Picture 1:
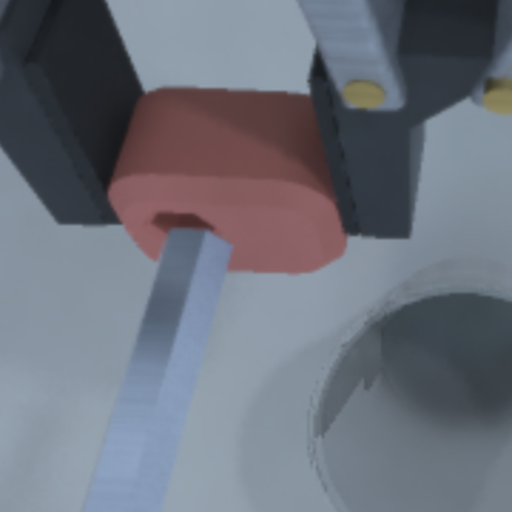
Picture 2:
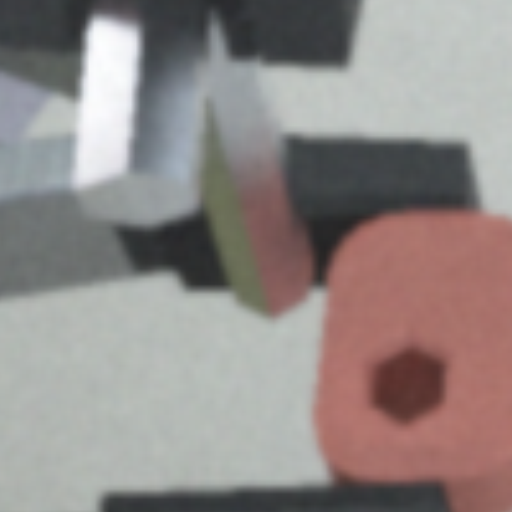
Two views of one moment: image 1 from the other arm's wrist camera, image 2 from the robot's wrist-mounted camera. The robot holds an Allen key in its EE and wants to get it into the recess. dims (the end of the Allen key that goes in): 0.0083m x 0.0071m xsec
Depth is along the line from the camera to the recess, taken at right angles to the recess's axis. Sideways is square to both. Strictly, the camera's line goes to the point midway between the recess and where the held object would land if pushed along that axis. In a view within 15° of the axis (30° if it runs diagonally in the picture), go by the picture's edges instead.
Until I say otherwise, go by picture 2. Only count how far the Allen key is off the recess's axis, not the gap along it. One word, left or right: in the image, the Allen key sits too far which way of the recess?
left
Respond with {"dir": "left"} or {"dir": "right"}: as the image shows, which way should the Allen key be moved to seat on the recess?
{"dir": "right"}
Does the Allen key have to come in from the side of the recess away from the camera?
Yes
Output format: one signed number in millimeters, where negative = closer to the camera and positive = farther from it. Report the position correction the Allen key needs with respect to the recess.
-11.0
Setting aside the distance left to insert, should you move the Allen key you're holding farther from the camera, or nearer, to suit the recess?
Nearer
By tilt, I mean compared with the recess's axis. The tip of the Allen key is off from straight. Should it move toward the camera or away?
toward
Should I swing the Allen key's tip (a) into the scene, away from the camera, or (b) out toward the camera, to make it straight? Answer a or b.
b
